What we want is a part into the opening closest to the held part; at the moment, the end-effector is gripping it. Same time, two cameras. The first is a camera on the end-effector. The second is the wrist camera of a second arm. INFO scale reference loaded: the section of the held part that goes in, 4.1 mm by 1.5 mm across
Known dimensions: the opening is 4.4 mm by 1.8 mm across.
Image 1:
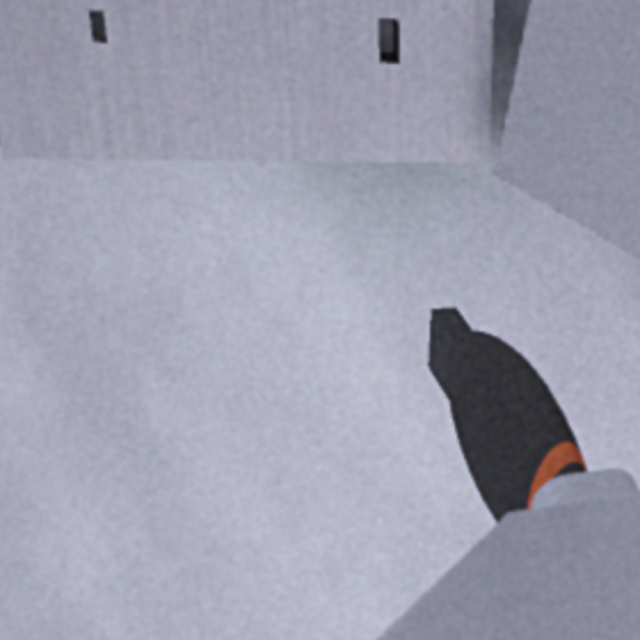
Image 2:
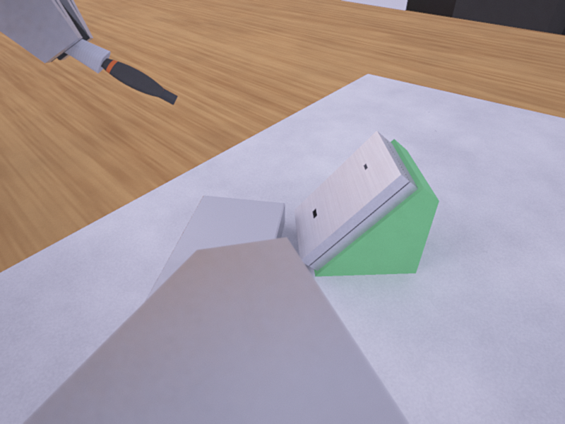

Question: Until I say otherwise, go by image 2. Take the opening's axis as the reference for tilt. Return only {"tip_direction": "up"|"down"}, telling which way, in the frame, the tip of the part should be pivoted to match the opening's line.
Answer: {"tip_direction": "down"}

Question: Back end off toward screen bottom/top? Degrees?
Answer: Toward screen bottom, 7°

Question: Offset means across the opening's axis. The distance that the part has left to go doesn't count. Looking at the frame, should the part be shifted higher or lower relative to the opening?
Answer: Lower

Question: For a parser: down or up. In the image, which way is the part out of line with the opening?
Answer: up

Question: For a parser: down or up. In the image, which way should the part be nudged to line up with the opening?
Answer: down

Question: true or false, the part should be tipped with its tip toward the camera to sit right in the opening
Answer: false

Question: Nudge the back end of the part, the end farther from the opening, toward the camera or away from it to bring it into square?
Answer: Toward the camera
